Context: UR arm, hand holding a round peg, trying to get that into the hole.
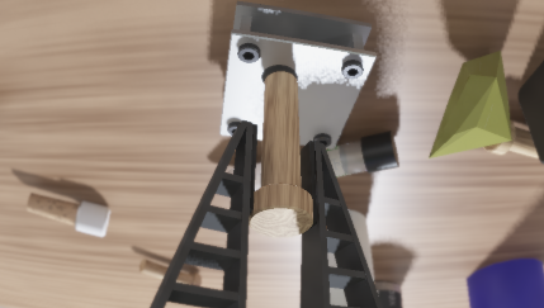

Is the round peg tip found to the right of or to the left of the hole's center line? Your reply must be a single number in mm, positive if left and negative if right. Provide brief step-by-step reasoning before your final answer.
Leading end at (281, 83), hole at (279, 77)
Gap along the axis ≈ 1.4 mm
Pushed straight in, it lands at (281, 80)
Its miss has a component of 1.7 px right
Scale that way ≈ 3.46 px/mm
Offset = 1.7 / 3.46 = 0.5 mm
Answer: -0.5
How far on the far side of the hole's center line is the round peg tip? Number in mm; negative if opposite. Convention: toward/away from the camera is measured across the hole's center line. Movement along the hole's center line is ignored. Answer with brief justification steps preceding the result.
Leading end at (281, 83), hole at (279, 77)
Gap along the axis ≈ 1.4 mm
Pushed straight in, it lands at (281, 80)
Its miss has a component of 2.5 px to the far side
Scale that way ≈ 2.41 px/mm
Offset = 2.5 / 2.41 = 1.0 mm
Answer: 1.0
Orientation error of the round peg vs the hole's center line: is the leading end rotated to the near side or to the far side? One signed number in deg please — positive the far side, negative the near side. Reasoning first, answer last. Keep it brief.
Leading end at (281, 83)
30 mm back along its center line: (280, 168)
If it were straight, that would be at (276, 172)
The difference has a component of 4.0 px to the near side
At about 2.19 px/mm, that's 4.0 / 2.19 = 1.8 mm
Its rear end leans asin(1.8 / 30) = 3° that way, so its leading end points to the far side
Answer: 3
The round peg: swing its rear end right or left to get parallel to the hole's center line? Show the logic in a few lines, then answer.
Leading end at (281, 83)
30 mm back along its center line: (280, 168)
If it were straight, that would be at (276, 172)
The difference has a component of 3.7 px right
At about 4.08 px/mm, that's 3.7 / 4.08 = 0.9 mm
Its rear end leans asin(0.9 / 30) = 2° that way, so its leading end points left
Answer: Left
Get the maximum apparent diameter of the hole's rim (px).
37
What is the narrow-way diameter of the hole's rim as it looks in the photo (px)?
26
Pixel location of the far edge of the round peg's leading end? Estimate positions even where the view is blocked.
(280, 95)
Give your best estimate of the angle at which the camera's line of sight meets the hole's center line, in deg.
46
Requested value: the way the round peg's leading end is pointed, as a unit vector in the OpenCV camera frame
[0.00, -0.77, 0.63]
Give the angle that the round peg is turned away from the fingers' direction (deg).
5
